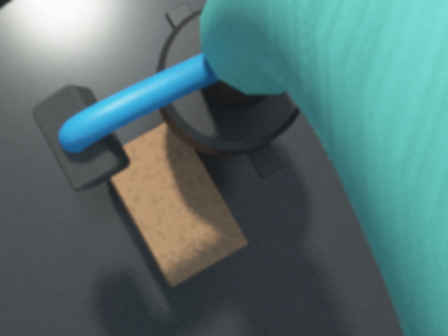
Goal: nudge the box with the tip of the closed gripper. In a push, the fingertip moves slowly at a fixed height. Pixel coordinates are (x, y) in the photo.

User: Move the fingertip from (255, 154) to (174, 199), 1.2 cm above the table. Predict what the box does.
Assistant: It slides along with almost no turn.
